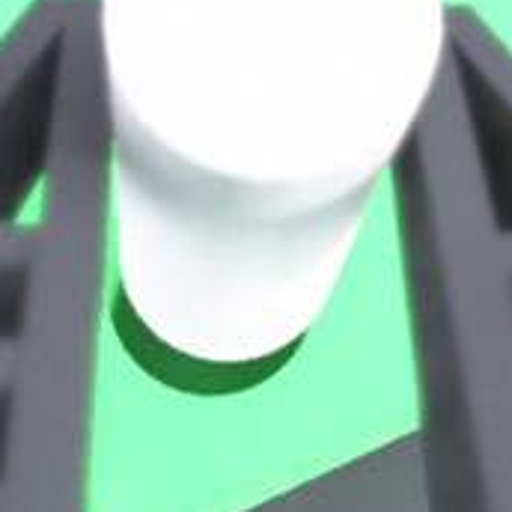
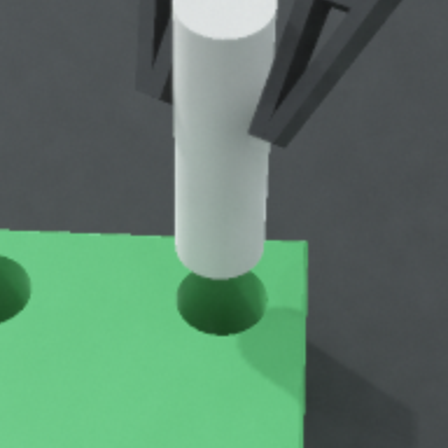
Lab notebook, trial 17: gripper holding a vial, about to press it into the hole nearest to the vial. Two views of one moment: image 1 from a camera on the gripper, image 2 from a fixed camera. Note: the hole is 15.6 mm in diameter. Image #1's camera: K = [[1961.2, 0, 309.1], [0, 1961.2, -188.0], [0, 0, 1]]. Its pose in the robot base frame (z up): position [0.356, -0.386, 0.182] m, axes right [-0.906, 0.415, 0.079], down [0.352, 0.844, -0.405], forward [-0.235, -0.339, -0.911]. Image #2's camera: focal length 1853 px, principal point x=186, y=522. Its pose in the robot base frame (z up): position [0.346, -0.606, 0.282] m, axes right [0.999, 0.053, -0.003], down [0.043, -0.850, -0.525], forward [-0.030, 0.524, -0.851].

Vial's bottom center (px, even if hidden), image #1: x=227, y=253
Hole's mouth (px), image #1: x=212, y=288
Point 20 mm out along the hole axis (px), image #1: x=222, y=231
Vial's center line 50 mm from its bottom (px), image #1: x=270, y=30
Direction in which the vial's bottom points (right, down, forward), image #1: [-0.08, 0.41, 0.91]
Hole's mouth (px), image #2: x=221, y=298
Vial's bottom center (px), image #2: x=219, y=248
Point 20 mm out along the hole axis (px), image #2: x=223, y=220
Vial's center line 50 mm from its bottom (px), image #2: x=224, y=16
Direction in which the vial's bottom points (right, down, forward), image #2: [0.00, 0.52, 0.85]
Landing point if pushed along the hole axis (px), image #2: x=218, y=297
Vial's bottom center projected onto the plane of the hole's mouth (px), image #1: x=220, y=288
